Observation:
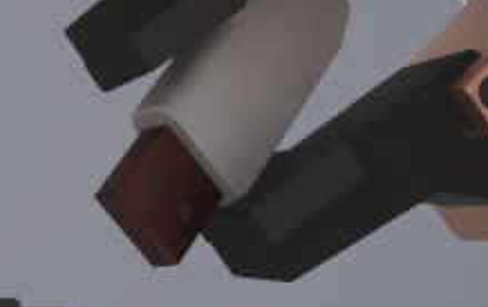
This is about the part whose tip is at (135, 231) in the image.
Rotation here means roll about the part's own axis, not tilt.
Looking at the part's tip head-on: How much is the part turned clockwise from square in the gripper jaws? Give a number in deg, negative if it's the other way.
10
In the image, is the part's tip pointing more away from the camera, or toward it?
Toward
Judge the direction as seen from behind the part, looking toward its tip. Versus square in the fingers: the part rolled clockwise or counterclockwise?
Counterclockwise
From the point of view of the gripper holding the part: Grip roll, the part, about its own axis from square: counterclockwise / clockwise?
Counterclockwise
